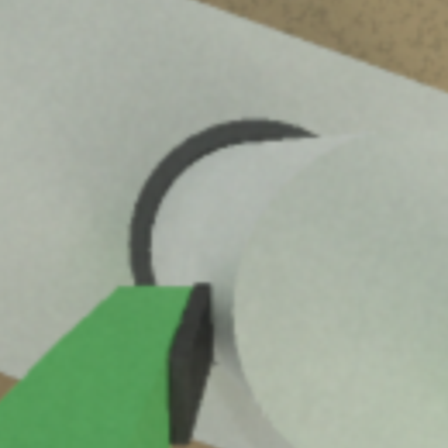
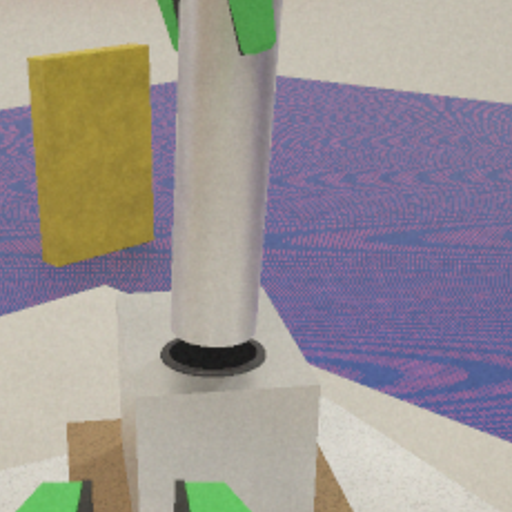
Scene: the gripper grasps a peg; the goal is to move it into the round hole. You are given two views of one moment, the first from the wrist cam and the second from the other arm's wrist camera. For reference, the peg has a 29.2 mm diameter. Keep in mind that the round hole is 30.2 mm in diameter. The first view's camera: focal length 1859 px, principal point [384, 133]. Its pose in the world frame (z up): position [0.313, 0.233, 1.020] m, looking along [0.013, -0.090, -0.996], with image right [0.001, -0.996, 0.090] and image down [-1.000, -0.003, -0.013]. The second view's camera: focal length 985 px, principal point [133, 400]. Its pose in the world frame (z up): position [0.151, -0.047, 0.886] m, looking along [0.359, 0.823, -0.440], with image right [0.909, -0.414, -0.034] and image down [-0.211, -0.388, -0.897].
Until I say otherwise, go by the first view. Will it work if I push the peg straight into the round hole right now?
Not yet. Tilt the peg's back end 5° left, pivoting on its leading end. Then slide it straight in.
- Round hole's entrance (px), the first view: [255, 244]
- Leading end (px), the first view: [256, 247]
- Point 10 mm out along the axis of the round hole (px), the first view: [256, 247]
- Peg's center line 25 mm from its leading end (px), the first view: [279, 256]
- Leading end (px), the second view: [213, 327]
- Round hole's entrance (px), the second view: [213, 351]
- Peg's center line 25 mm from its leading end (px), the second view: [216, 258]
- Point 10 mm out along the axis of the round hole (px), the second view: [213, 324]
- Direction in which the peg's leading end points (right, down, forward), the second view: [-0.01, 0.86, 0.52]
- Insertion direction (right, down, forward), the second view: [0.03, 0.90, 0.44]
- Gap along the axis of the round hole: 9 mm
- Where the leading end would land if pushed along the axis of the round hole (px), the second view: [213, 351]
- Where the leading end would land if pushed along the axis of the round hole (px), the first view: [255, 244]
